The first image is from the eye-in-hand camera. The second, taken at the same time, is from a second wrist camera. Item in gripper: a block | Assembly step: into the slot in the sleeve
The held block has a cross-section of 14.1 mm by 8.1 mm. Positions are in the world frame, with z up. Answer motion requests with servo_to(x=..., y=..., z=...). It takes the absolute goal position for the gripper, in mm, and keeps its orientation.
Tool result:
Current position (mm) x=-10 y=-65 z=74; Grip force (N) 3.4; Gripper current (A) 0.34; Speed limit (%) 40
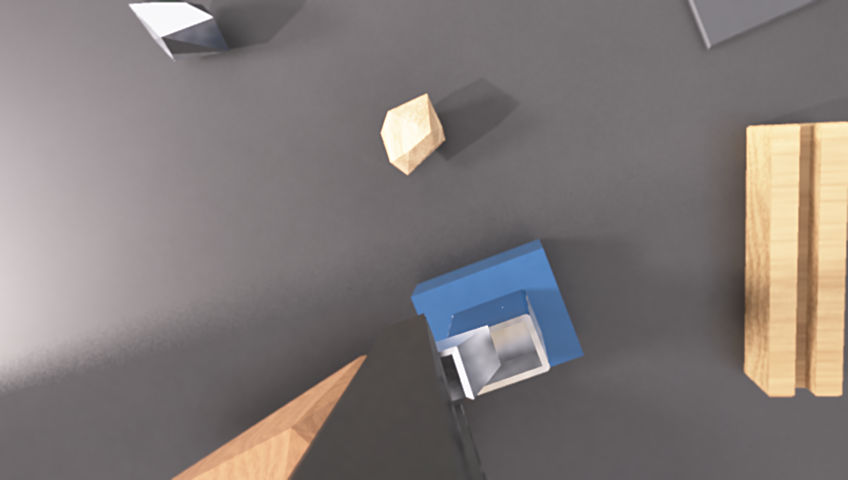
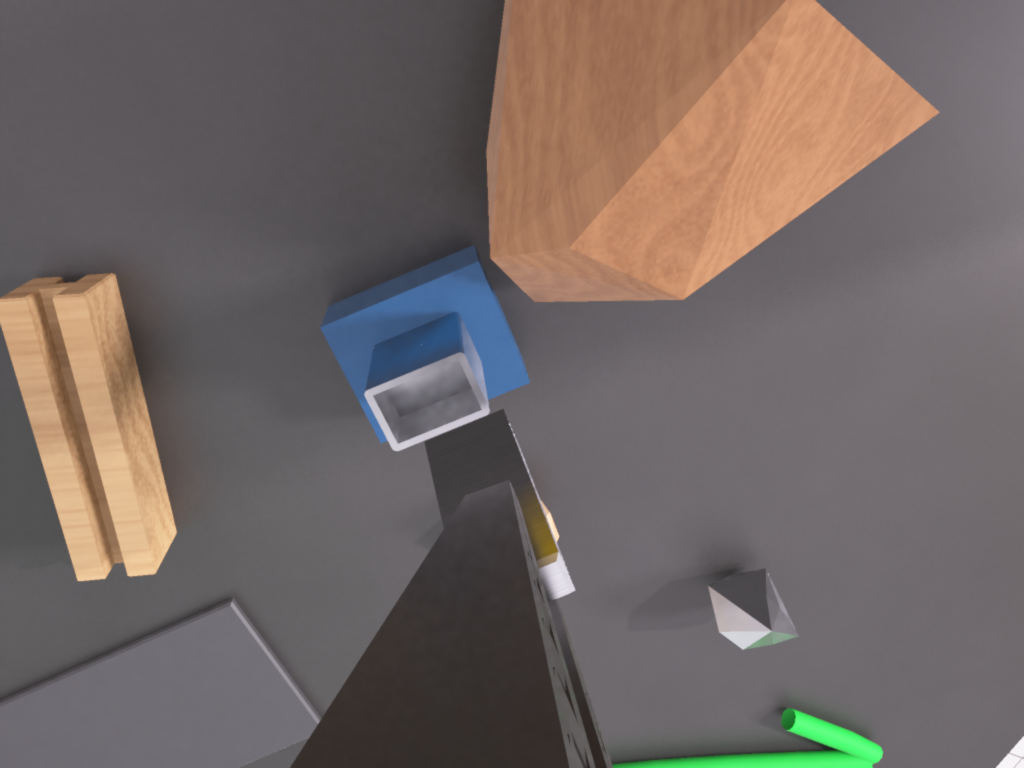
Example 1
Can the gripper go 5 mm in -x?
servo_to(x=-15, y=-65, z=74)
